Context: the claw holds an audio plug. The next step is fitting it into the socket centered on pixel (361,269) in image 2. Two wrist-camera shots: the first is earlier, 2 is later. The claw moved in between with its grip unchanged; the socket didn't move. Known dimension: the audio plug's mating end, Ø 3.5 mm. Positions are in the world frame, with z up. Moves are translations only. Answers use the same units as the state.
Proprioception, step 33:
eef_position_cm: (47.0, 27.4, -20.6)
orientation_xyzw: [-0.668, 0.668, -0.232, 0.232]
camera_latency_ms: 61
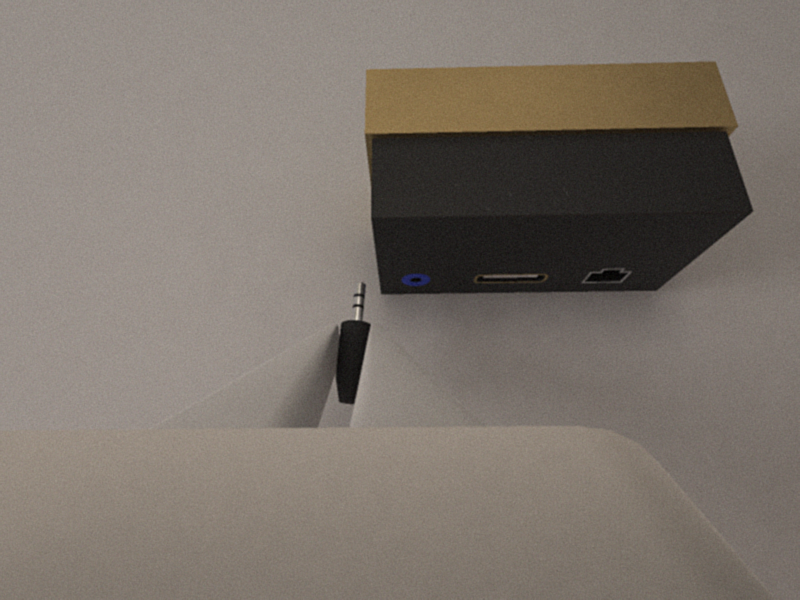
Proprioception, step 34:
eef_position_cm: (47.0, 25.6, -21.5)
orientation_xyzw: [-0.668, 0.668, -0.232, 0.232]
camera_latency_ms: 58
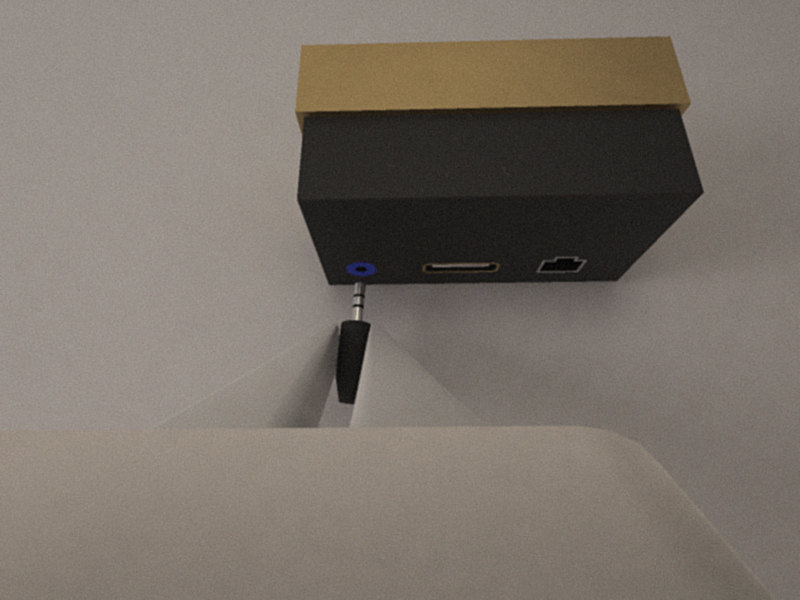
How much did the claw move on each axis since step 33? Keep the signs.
(0.0, -1.8, -0.9)

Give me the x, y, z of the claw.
(47.0, 25.6, -21.5)
